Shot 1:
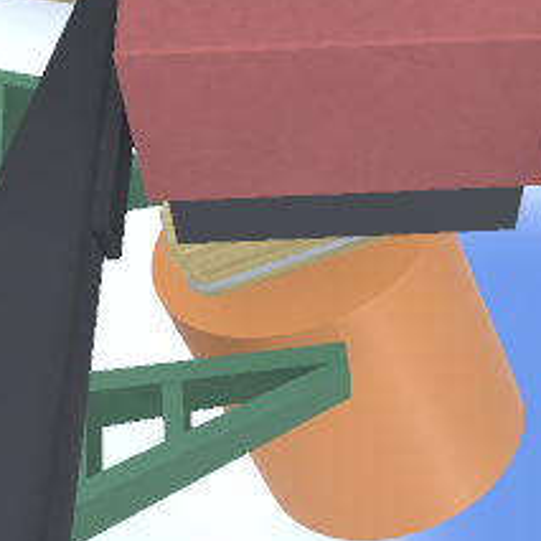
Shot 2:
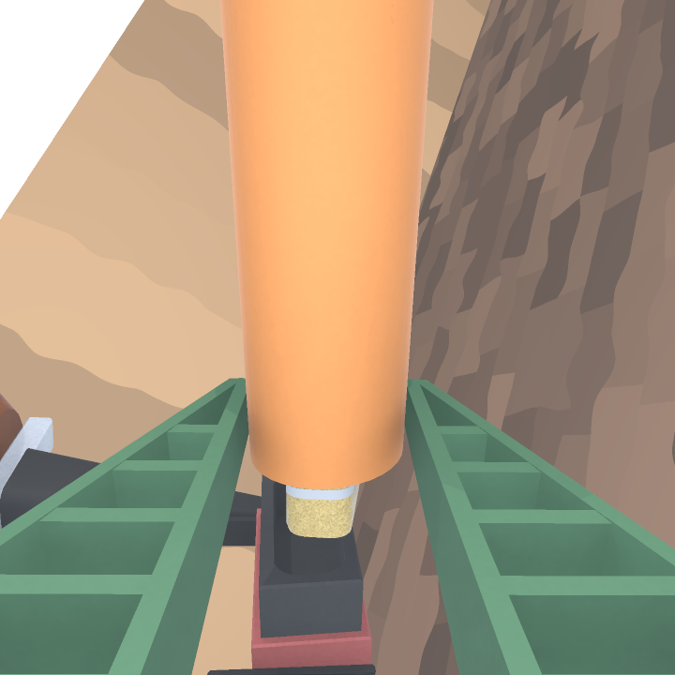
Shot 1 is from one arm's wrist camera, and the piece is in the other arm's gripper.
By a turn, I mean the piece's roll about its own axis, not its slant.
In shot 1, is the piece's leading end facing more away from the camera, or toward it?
Toward

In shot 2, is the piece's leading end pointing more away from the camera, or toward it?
Away

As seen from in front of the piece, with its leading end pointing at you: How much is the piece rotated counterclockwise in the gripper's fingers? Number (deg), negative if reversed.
+7
